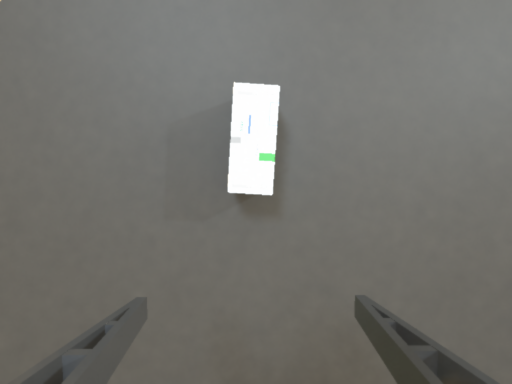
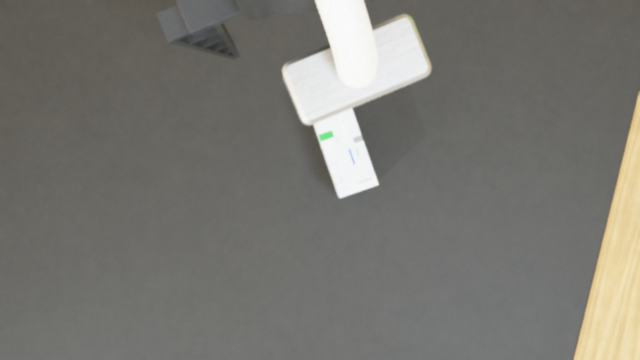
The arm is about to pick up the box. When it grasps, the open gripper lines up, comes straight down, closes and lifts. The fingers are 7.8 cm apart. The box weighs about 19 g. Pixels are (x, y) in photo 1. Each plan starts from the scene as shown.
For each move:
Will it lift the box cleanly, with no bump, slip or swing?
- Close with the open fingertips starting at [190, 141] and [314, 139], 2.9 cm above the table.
Yes.
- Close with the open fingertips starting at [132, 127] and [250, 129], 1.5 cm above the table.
No.
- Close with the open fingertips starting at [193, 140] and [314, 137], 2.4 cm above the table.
Yes.
